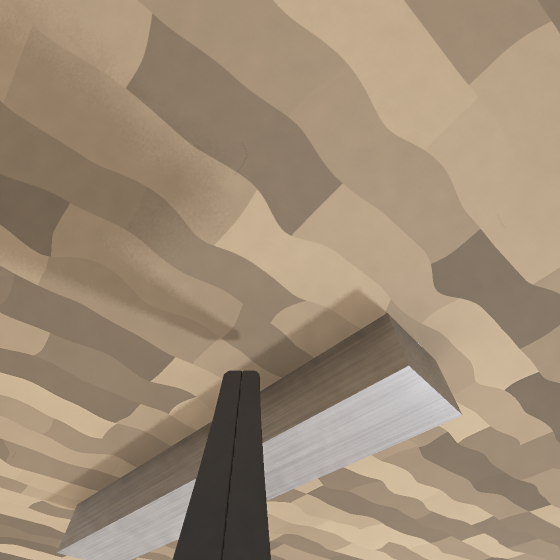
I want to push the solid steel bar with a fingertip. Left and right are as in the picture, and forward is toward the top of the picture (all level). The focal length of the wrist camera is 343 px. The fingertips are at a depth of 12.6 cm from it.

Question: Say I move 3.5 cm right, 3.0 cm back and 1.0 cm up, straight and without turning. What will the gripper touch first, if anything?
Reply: The solid steel bar

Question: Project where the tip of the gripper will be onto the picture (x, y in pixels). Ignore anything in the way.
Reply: (334, 444)

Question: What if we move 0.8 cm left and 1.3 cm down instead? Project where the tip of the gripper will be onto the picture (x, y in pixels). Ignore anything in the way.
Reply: (224, 347)

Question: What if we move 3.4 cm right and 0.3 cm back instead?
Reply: (333, 379)

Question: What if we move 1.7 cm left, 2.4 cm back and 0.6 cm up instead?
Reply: (202, 426)

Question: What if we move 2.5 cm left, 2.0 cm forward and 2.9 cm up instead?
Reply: (131, 412)

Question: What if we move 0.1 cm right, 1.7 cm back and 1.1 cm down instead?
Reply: (249, 381)
